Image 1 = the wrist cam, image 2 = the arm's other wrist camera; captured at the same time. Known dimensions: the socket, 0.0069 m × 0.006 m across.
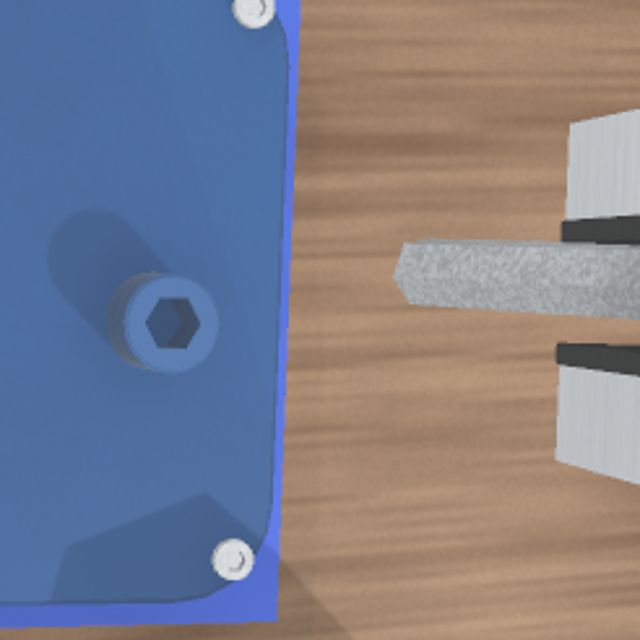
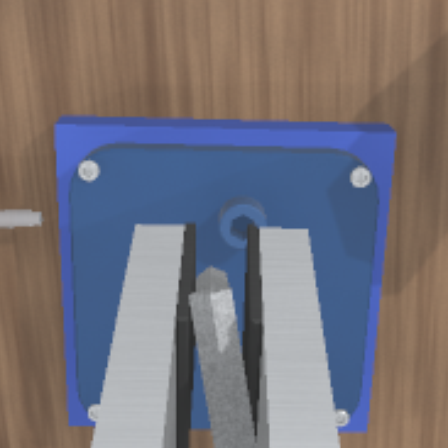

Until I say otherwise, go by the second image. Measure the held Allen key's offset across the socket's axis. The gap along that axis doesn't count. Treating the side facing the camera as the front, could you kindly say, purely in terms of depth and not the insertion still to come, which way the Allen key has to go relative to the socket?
Toward the back

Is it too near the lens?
Yes

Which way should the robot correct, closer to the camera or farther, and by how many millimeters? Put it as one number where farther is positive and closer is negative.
+5.9 mm

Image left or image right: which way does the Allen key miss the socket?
Image left

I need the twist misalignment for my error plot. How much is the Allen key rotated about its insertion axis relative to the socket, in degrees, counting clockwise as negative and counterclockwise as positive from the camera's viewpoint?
11°

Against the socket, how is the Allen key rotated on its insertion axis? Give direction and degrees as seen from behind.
Anticlockwise 11°

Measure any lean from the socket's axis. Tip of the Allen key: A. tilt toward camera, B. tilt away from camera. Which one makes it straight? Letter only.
A
